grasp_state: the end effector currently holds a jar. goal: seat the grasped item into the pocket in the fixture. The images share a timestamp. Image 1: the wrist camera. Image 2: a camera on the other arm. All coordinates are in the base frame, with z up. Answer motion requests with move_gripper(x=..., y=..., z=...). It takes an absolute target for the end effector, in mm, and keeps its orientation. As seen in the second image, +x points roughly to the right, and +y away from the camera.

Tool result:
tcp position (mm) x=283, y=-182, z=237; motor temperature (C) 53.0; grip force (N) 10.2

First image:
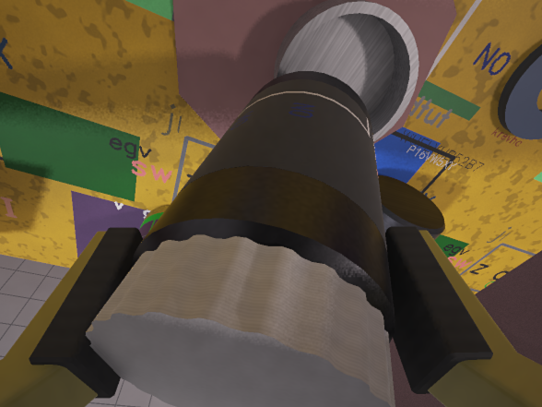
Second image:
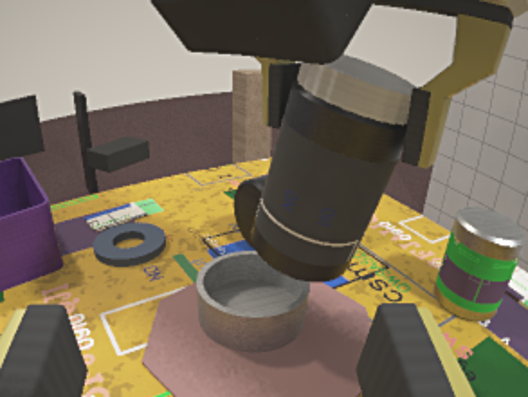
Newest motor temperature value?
53.0 C
